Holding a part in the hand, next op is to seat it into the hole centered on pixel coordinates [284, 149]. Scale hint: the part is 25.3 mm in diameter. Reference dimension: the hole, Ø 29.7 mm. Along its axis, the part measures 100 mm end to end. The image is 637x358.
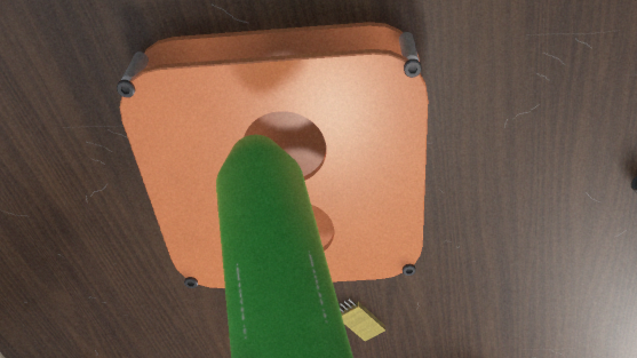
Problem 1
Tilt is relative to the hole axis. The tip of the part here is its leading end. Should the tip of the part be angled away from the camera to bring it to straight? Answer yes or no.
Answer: no
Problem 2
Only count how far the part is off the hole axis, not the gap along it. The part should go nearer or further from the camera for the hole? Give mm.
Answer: Further, 12.9 mm.
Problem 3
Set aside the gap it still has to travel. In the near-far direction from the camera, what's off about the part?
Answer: It's too near the camera.
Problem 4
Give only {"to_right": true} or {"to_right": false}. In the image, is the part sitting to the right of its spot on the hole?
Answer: {"to_right": false}
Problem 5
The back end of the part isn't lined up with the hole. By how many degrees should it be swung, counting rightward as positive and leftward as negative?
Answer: -10°
